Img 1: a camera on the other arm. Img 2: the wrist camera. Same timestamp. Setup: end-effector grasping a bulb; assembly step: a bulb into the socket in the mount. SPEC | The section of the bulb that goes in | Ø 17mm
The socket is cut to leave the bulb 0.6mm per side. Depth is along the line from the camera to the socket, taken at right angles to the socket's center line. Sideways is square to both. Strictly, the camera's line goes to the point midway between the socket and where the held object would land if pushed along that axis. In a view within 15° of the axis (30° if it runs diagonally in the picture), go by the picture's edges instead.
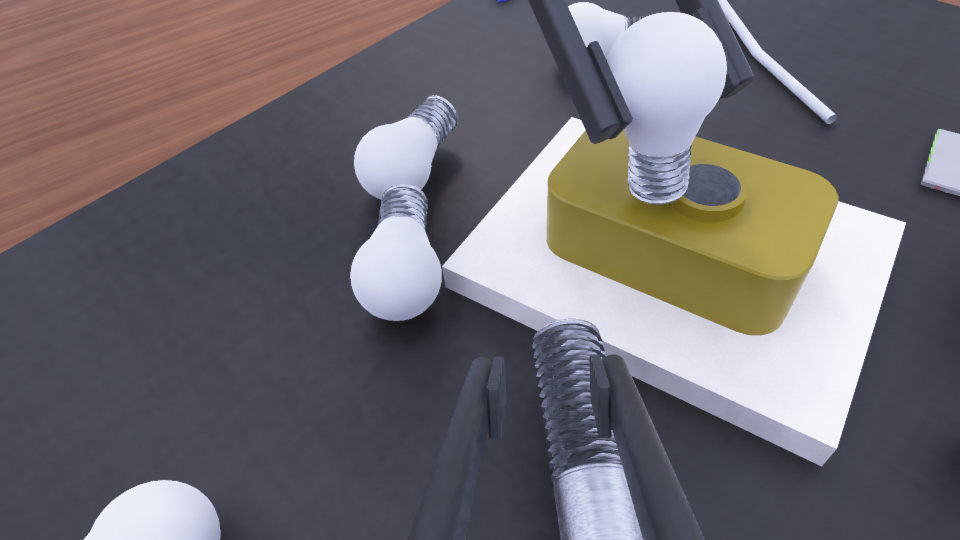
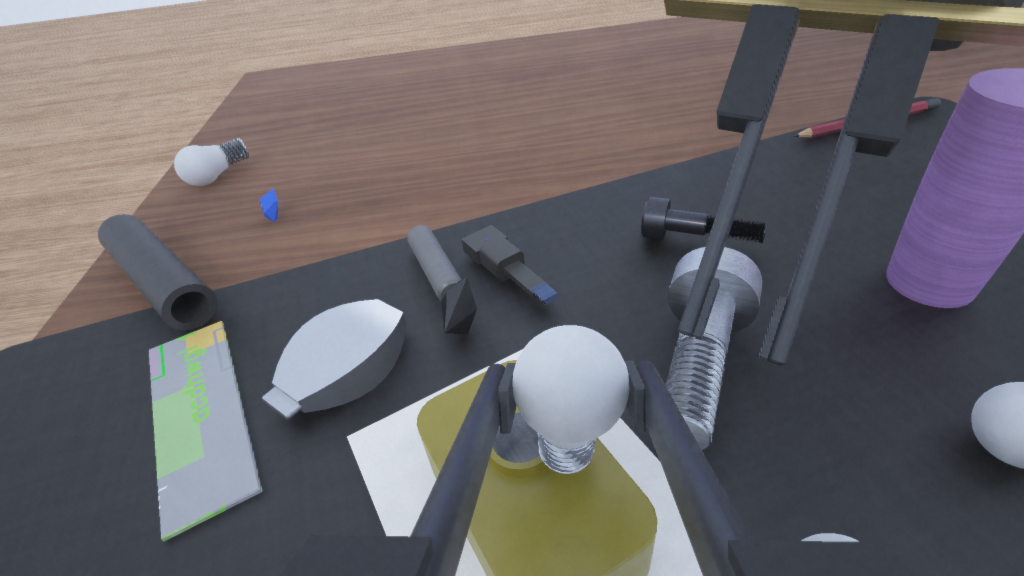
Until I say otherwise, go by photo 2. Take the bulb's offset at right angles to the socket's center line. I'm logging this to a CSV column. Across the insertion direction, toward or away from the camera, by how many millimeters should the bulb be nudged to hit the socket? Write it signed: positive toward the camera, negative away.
-6

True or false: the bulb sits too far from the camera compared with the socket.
False

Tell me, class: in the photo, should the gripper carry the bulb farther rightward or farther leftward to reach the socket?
It should carry it farther leftward.

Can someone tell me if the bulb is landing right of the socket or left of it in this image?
It's landing right of it.

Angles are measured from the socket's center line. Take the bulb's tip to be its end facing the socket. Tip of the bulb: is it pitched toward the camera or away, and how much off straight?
Away, 6°

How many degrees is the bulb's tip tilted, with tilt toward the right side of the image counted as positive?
-3°

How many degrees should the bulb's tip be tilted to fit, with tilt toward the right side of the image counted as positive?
3°
